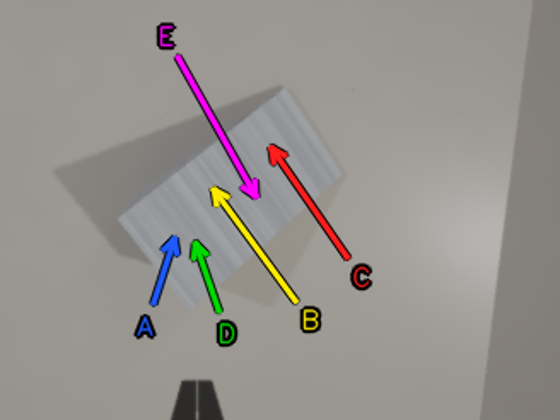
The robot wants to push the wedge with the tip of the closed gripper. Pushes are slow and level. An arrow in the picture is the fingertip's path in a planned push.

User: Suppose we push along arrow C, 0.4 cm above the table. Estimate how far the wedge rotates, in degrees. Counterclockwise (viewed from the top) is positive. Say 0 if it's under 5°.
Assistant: 33
